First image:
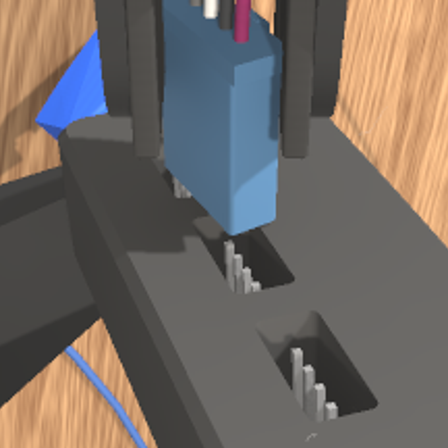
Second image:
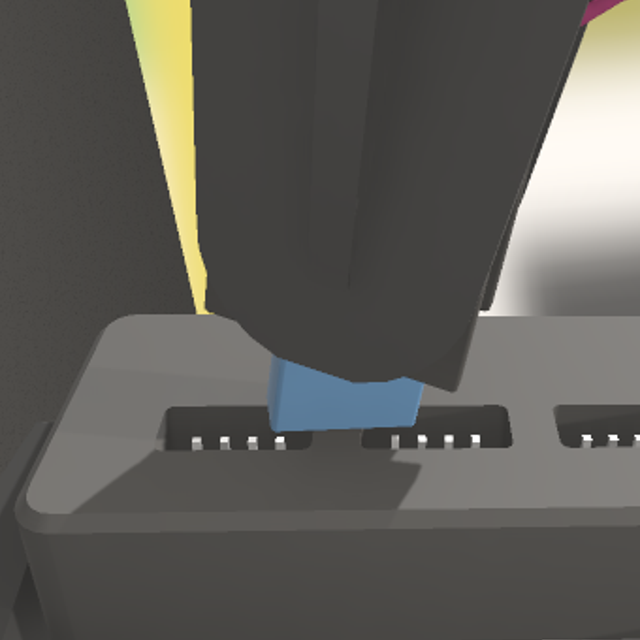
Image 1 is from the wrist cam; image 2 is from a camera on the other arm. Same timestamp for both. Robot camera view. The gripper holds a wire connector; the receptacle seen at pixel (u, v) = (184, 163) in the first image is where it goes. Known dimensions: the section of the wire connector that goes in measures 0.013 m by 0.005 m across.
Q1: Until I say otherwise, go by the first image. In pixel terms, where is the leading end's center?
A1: (218, 193)
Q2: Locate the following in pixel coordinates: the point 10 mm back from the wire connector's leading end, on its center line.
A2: (218, 106)
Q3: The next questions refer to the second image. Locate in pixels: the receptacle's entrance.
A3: (237, 427)
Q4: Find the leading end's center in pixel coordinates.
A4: (340, 411)
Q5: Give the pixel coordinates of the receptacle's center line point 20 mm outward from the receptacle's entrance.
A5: (217, 235)
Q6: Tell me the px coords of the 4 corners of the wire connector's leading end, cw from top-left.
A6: (265, 395), (403, 391), (415, 428), (270, 434)
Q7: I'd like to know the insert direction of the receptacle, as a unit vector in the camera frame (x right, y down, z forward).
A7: [-0.05, 0.87, 0.49]
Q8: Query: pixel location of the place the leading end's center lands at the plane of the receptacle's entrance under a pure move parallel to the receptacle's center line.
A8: (340, 421)
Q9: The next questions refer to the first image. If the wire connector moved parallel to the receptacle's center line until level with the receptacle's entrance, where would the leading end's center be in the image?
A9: (219, 203)
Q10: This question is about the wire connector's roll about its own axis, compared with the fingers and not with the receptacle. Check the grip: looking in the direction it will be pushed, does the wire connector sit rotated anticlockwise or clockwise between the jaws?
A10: It sits rotated anticlockwise between the jaws.
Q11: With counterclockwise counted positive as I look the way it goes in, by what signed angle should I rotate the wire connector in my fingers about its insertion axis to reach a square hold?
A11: -30°
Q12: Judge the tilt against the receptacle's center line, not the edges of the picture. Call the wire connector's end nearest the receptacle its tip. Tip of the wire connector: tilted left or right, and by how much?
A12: Left by 2°
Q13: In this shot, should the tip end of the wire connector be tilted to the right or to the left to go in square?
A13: It should be tilted to the right.
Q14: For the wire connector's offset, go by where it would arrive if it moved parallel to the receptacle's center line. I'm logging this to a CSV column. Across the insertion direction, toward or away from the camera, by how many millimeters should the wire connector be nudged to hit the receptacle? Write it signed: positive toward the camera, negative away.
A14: -8.8
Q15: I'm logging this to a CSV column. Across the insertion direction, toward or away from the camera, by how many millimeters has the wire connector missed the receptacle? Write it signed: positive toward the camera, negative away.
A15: 8.8
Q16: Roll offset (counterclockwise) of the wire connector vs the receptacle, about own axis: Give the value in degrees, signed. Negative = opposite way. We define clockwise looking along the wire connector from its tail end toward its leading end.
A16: 12
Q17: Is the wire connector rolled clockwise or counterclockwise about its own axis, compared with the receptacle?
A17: Counterclockwise
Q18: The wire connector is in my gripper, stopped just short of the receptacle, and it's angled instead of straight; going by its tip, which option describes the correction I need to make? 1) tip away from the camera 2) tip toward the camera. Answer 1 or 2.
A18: 2
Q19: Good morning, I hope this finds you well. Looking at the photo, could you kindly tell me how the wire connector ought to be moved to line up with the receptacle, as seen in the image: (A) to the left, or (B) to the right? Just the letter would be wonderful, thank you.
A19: A
